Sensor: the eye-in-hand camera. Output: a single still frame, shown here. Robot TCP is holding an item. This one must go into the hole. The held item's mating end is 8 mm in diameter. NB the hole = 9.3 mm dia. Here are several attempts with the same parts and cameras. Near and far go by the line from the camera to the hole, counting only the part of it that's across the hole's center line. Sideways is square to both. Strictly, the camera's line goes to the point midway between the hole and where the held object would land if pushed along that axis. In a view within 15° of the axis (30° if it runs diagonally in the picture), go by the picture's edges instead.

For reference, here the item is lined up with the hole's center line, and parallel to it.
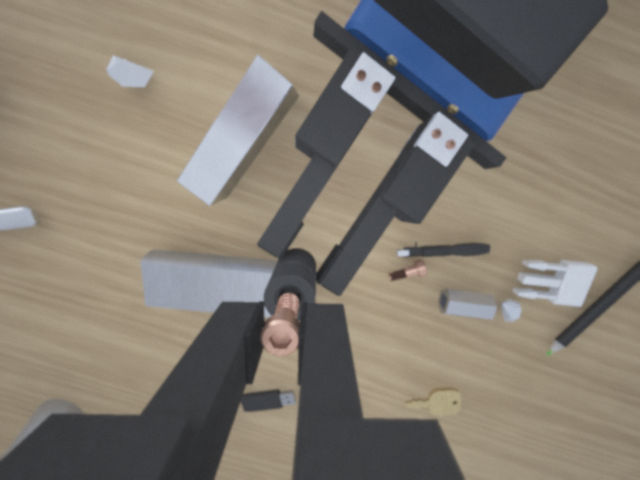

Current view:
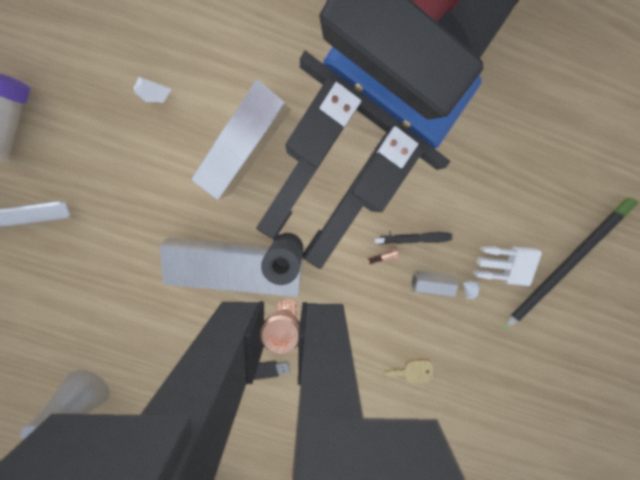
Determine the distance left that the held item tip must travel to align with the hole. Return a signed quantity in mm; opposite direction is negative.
8.4

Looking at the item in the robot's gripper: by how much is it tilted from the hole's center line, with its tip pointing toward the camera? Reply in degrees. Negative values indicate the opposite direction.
-8.2
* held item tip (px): (287, 308)
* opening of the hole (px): (280, 267)
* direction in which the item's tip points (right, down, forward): [-0.03, -0.12, 0.99]

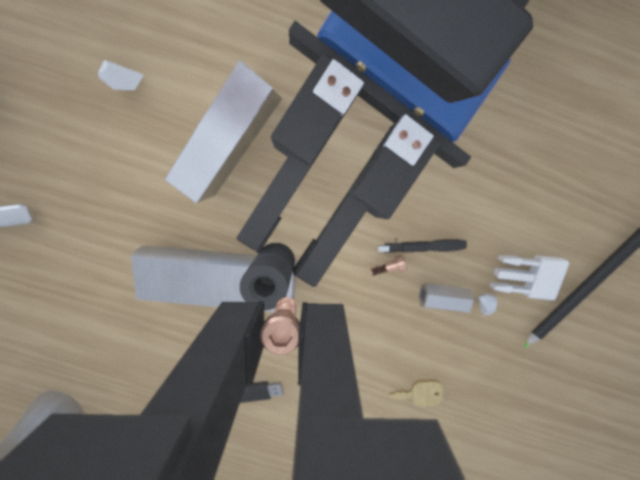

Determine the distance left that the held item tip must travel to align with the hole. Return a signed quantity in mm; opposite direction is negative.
11.2

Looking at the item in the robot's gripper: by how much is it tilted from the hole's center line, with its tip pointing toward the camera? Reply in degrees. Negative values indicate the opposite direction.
-6.6
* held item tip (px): (286, 306)
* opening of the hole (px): (263, 288)
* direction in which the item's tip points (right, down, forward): [-0.05, -0.15, 0.99]

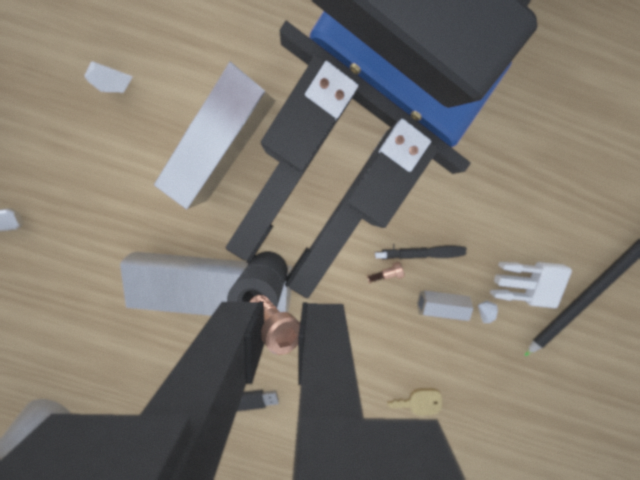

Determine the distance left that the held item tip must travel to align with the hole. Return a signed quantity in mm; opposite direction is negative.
2.7

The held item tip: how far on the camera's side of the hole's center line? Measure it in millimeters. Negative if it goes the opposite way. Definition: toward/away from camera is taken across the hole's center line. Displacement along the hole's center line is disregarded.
4.1
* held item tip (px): (258, 304)
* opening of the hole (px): (252, 302)
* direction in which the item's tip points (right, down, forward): [-0.50, -0.23, 0.84]
